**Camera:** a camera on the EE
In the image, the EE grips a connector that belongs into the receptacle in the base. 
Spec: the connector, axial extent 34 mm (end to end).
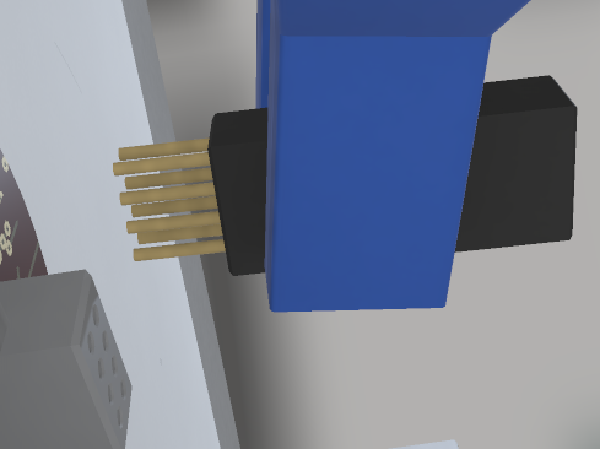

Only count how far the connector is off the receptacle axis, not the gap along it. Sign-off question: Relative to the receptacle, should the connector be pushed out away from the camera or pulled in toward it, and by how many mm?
In toward the camera, 6.2 mm
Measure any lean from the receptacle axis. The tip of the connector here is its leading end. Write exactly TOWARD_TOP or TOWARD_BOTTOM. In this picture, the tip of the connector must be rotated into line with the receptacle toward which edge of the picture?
TOWARD_BOTTOM
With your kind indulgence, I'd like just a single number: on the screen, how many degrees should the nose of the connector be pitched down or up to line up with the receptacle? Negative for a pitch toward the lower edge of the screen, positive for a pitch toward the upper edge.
-2°
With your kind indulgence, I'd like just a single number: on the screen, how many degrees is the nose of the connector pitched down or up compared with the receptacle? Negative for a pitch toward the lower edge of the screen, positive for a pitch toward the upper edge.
+2°
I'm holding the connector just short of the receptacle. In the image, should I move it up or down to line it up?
down
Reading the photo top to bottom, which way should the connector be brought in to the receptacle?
Toward the bottom
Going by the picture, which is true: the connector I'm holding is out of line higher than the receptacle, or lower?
higher
